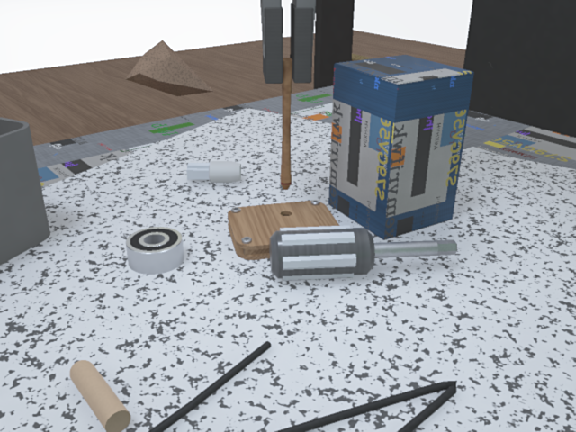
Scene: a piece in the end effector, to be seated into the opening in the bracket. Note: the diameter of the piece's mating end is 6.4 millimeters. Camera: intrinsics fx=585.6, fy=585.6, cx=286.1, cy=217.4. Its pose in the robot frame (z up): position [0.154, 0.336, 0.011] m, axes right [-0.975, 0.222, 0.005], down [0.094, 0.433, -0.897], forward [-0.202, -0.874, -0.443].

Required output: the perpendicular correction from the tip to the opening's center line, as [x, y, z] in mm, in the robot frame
[1.8, 9.2, 0.0]
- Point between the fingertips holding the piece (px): (286, 77)
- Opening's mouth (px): (286, 213)
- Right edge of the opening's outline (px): (292, 213)
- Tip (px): (285, 189)
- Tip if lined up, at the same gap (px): (286, 195)
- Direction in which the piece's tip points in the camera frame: [-0.01, 0.90, 0.44]
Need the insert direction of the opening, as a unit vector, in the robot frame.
[0.00, 0.00, -1.00]
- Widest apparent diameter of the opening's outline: 12 px
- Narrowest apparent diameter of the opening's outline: 5 px
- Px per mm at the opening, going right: 1.8
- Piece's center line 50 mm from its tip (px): (286, 103)
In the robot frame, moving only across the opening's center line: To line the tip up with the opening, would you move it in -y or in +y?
+y
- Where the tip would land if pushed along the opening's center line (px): (285, 206)
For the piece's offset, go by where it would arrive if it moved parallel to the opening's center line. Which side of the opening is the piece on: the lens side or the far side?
the far side
